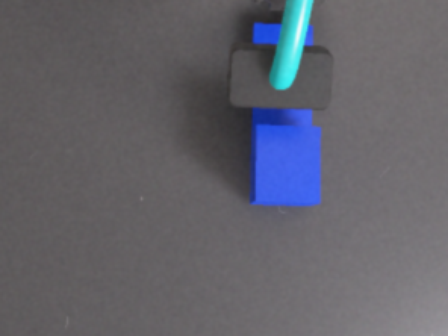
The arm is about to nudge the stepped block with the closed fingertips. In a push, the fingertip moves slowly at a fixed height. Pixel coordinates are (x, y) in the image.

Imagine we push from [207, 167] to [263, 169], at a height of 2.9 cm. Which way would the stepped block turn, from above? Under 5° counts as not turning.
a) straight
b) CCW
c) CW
b
